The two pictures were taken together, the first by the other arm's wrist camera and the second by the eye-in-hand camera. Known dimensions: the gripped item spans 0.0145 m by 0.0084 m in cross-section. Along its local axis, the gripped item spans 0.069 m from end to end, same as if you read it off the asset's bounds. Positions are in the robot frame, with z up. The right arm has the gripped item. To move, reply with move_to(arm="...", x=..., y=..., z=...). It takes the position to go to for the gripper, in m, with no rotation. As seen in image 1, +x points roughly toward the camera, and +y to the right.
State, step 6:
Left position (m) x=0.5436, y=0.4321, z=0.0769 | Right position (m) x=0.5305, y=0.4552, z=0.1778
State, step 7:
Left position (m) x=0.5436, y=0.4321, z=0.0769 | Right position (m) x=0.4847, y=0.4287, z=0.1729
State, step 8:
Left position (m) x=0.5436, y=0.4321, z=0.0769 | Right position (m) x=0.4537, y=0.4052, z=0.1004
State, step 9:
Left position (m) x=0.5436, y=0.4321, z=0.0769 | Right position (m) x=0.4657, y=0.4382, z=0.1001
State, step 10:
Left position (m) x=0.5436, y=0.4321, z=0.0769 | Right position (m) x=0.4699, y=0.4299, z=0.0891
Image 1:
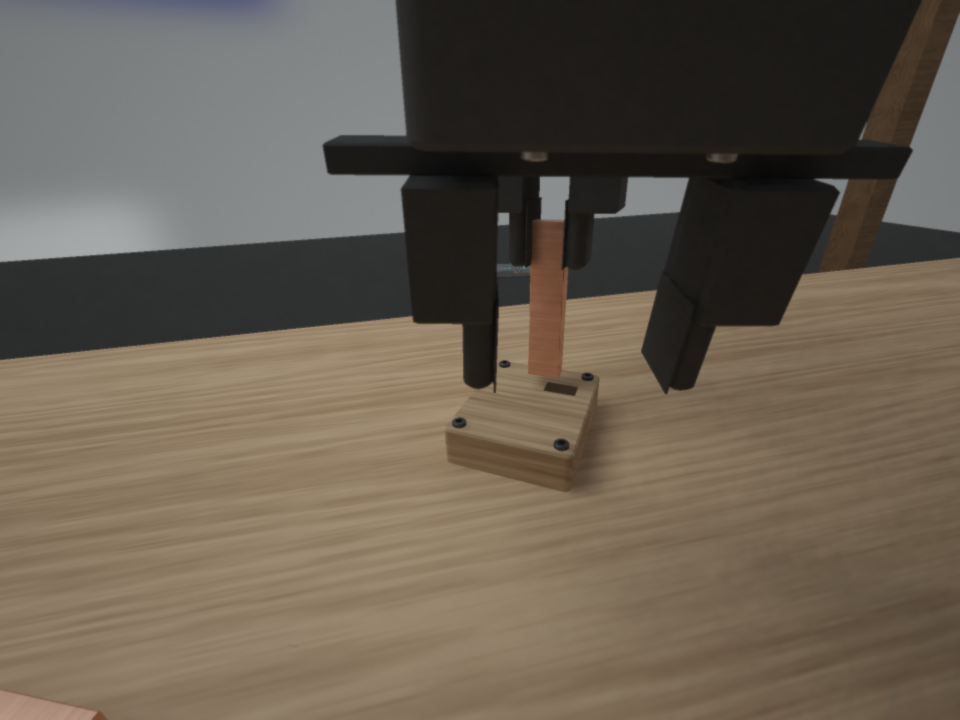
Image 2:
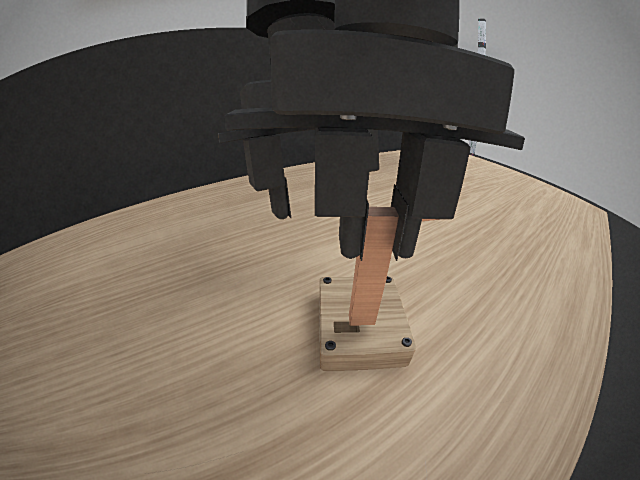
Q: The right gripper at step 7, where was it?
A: x=0.4847, y=0.4287, z=0.1729
